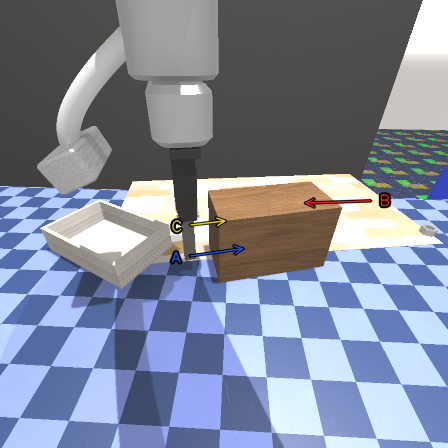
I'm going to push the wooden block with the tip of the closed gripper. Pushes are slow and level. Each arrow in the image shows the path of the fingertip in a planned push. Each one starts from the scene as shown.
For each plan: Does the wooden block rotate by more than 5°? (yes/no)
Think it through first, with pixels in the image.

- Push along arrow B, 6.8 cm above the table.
Center of mass: (267, 229)
Path: (370, 200) to (306, 203)
The line of the push goes through the center of mass.
That leaves almost no lever to turn it.
Answer: no

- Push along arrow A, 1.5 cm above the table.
Center of mass: (267, 229)
Path: (190, 255) to (242, 248)
The line of the push goes through the center of mass.
That leaves almost no lever to turn it.
Answer: no
